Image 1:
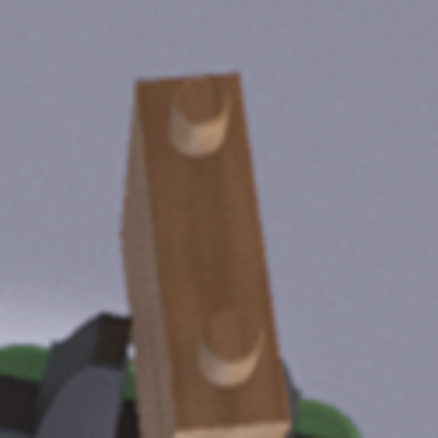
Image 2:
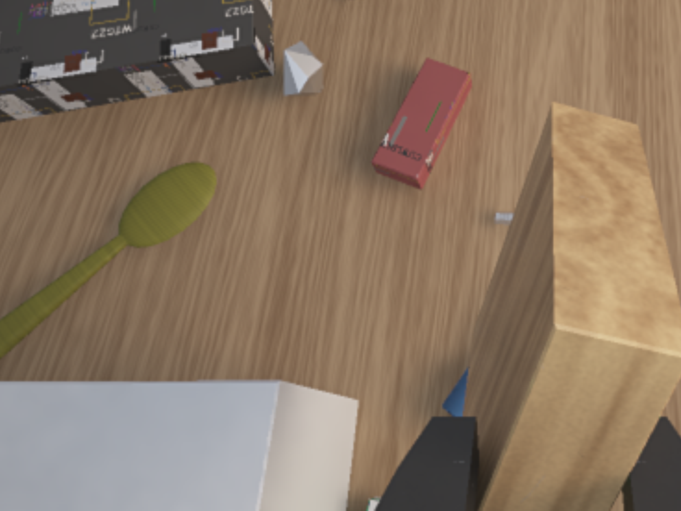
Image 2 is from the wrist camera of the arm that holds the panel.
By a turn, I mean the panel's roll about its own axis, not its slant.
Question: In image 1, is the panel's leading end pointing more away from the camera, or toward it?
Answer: toward
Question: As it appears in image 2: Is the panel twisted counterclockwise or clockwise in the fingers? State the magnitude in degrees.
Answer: clockwise, 17.0°
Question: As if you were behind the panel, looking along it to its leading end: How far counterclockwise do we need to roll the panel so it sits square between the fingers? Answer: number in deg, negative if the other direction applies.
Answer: 17.0
